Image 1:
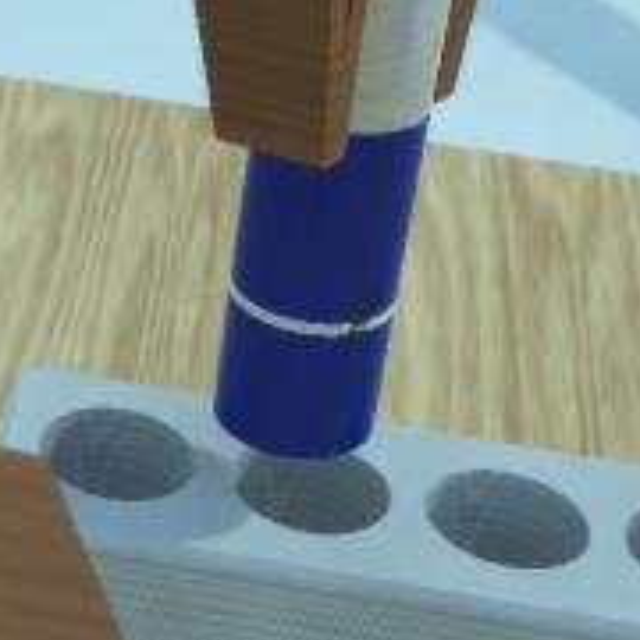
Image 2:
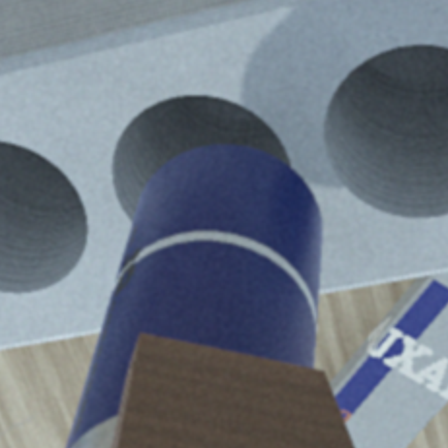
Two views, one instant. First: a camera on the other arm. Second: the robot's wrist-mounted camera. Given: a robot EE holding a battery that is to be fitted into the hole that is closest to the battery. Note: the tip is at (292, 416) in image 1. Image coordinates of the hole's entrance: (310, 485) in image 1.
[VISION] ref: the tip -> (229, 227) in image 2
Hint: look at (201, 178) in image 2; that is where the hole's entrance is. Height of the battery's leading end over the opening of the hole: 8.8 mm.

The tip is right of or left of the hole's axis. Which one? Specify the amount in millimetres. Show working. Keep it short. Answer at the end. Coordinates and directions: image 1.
Tip at (292, 416), hole at (310, 485)
Gap along the axis ≈ 8.8 mm
Pushed straight in, it lands at (281, 470)
Its miss has a component of 31.4 px left
Scale that way ≈ 7.65 px/mm
Offset = 31.4 / 7.65 = 4.1 mm
Final answer: left, 4.1 mm

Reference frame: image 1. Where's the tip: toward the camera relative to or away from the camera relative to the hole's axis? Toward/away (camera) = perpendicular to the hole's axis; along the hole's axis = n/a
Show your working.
Image 1: tip at (292, 416), hole at (310, 485)
Image 2: tip at (229, 227), hole at (201, 178)
Let g be the gap along the axis, d the offset away from image 1's camera, and s the offset to the right in image 1
s ≈ -4.1 mm
In image 1 it looks 8.4 mm out along the axis: 0.82 g + 0.57 d = 8.4
In image 2 it looks 4.5 mm across the axis (right is positive): 0.46 d - 0.89 s = 4.5
Solving: g = 9.0 mm, d = 1.9 mm
Final answer: away

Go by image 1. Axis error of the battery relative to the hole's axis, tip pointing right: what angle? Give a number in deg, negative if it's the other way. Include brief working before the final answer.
Tip at (292, 416)
30 mm back along its center line: (324, 217)
If it were straight, that would be at (333, 219)
The difference has a component of 10.1 px left
At about 8.15 px/mm, that's 10.1 / 8.15 = 1.2 mm
Its tail end leans asin(1.2 / 30) = 2° that way, so its tip points right
Final answer: 2

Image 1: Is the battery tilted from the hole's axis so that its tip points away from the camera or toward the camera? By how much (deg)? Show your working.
If it were straight, the battery would be seen about 57° from end-on
It's seen about 57° from end-on
Its tail end leans 57 - 57 = 0°
Final answer: 0°

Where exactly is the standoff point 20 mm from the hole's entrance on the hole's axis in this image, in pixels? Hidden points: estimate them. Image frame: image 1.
(337, 360)

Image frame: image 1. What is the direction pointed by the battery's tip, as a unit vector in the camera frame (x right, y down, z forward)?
[-0.02, 0.84, 0.54]

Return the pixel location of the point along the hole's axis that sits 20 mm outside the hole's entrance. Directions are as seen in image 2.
(173, 267)

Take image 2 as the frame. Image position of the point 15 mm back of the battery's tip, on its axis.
(215, 300)

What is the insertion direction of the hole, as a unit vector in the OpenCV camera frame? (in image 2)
[0.15, -0.53, 0.83]

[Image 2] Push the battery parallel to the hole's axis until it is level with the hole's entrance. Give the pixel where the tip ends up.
(239, 189)
